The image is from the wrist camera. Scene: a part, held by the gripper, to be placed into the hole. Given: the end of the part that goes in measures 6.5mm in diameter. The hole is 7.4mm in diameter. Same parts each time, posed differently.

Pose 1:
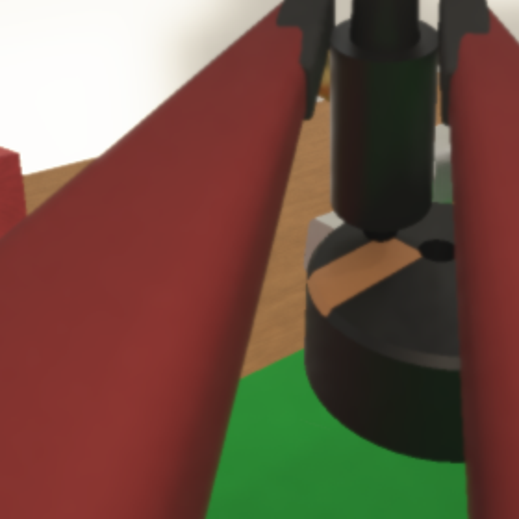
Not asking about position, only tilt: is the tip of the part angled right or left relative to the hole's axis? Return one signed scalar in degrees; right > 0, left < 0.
1

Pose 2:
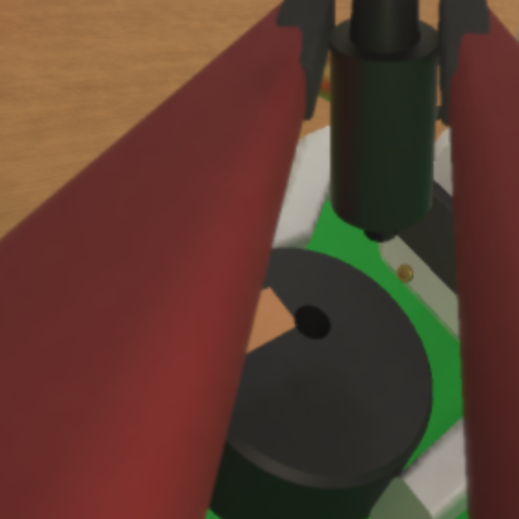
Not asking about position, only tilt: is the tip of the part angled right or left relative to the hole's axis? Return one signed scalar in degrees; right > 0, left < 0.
21

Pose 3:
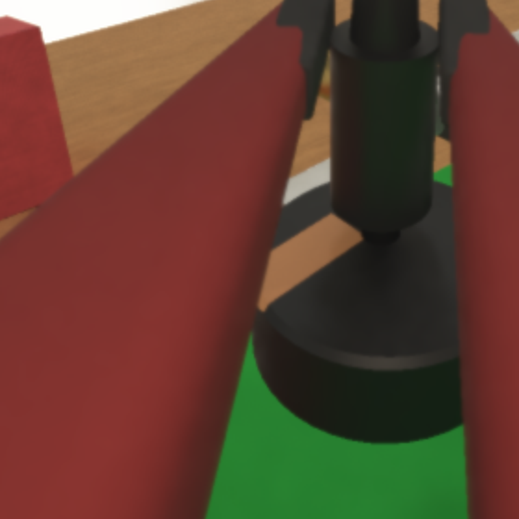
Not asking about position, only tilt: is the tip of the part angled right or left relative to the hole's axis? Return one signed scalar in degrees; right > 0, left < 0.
0

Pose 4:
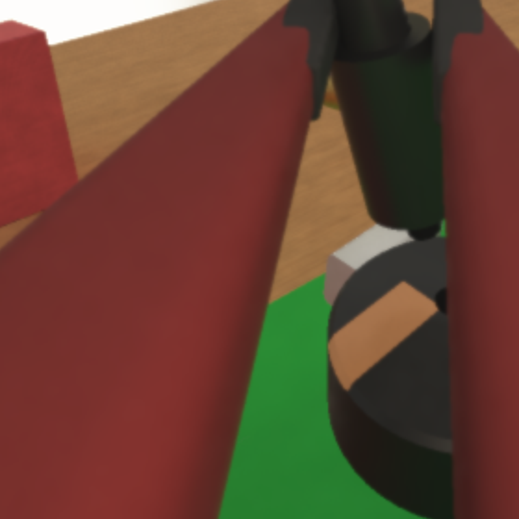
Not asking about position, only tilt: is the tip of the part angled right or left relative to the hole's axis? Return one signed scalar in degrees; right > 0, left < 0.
14

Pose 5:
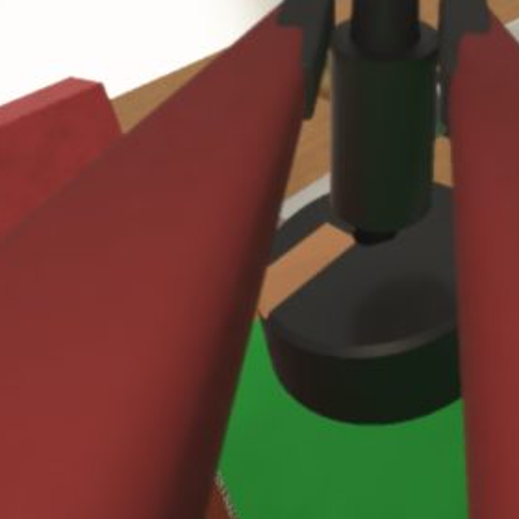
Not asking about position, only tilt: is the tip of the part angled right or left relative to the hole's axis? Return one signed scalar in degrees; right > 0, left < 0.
-9

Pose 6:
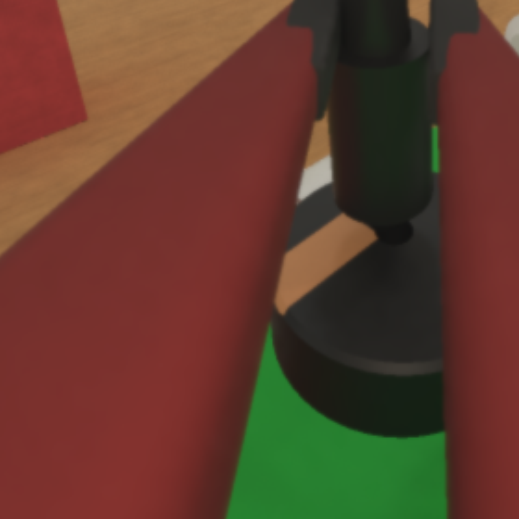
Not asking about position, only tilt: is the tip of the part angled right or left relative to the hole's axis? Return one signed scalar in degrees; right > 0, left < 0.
3

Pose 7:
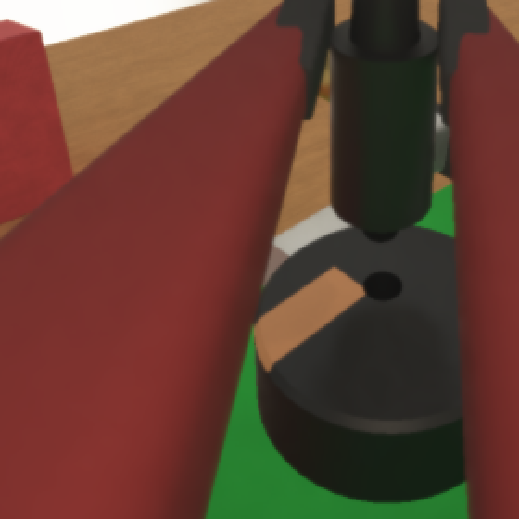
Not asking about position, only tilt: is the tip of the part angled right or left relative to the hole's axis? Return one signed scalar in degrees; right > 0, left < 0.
0

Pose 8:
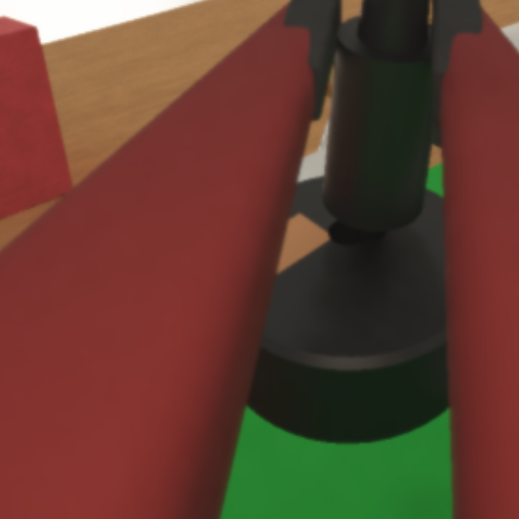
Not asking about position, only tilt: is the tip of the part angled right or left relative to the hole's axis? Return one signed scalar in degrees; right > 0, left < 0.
-5
